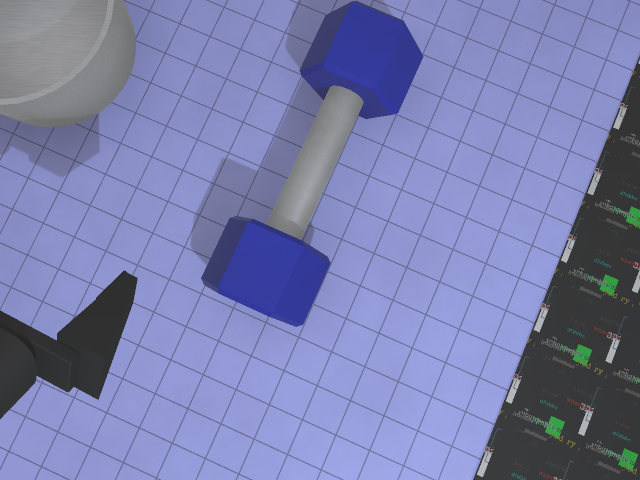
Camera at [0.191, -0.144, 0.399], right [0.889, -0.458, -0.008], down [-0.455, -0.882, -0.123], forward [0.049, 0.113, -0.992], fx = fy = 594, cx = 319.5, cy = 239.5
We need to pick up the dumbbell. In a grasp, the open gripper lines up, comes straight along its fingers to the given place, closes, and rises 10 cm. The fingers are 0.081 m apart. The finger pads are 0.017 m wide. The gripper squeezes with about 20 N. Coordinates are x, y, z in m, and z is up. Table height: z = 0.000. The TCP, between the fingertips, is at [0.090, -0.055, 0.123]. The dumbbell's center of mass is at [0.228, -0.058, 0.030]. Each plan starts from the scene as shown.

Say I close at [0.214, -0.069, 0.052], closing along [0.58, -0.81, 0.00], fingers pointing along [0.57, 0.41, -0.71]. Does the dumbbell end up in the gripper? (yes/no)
no

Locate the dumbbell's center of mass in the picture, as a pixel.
[314, 164]

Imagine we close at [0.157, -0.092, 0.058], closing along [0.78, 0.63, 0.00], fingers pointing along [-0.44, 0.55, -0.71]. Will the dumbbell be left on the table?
Yes
